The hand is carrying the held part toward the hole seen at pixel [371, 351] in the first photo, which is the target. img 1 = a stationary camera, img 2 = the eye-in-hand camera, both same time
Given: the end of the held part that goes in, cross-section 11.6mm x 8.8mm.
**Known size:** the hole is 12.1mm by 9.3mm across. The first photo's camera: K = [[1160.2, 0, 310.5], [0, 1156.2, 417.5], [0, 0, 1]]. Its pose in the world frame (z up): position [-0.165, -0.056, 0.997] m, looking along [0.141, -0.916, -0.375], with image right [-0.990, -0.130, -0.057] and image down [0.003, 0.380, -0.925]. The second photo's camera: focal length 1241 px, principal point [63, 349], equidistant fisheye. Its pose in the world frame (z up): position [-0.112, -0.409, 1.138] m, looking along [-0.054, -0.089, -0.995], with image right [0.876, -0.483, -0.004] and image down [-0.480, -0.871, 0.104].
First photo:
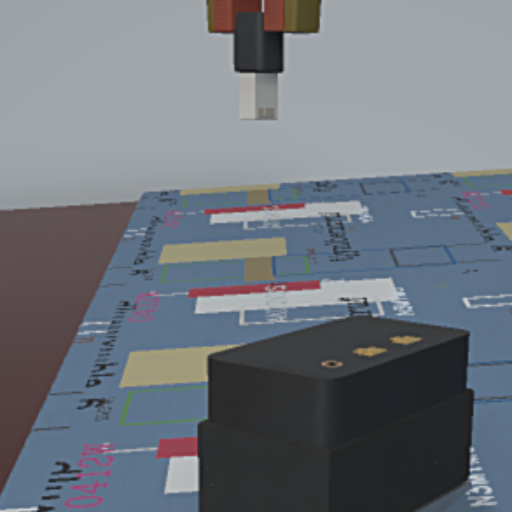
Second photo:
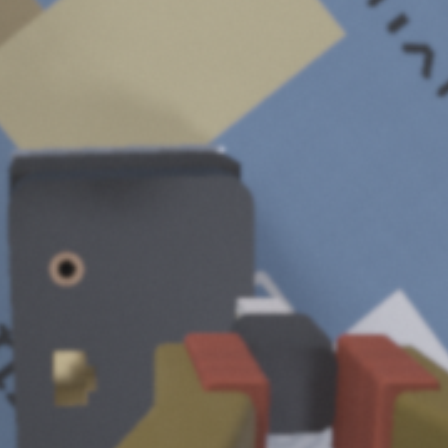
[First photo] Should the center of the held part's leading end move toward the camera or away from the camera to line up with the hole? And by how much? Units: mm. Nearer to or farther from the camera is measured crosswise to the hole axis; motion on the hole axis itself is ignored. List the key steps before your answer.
The first photo: tip at [258, 120], hole at [371, 351]
The second photo: tip at [256, 334], hole at [70, 378]
Let g be the gap along the axis, d the offset away from the first photo's camera, and s the offset to the right in the first photo
s ≈ -39.6 mm
In the first photo it looks 74.8 mm out along the axis: 0.98 g + 0.22 d + 0.01 s = 74.8
In the second photo it looks -6.2 mm out along the axis: 0.26 g + 0.79 d + 0.55 s = -6.2
Solving: g = 78.1 mm, d = -6.0 mm
Answer: away, 6.0 mm
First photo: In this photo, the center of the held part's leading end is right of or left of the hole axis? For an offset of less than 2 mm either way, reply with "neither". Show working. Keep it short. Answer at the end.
Tip at [258, 120], hole at [371, 351]
Gap along the axis ≈ 78.3 mm
Pushed straight in, it lands at [257, 352]
Its miss has a component of 113.6 px left
Scale that way ≈ 2.87 px/mm
Offset = 113.6 / 2.87 = 39.6 mm
Answer: left
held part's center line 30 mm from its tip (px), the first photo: [259, 23]
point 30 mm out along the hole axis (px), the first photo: [373, 266]
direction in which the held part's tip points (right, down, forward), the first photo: [-0.02, 0.96, 0.27]
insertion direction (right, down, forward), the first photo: [-0.02, 0.96, 0.27]
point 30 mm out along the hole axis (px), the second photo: [70, 417]
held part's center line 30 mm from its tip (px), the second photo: [290, 384]
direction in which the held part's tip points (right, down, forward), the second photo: [0.00, -0.23, 0.97]
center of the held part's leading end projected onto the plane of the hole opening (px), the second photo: [202, 255]
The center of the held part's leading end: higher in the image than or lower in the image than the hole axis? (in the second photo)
higher
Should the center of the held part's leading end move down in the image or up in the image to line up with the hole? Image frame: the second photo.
down
